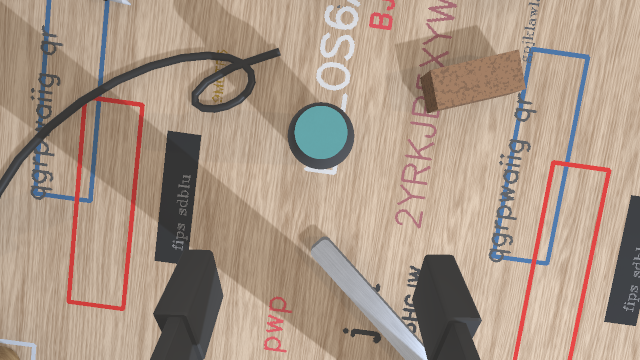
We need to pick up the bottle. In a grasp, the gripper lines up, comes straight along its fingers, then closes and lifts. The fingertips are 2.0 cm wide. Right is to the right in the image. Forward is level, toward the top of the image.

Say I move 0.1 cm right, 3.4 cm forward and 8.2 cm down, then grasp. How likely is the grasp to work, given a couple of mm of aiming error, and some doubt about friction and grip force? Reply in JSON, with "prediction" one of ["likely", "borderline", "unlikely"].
{"prediction": "borderline"}

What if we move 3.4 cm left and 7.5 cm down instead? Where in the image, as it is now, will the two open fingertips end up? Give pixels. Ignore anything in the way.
(199, 224) and (315, 226)

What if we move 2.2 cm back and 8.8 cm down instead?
(265, 256) and (371, 258)

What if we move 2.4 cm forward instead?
(217, 200) and (419, 204)

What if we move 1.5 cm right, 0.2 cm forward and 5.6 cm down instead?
(285, 229) and (414, 232)
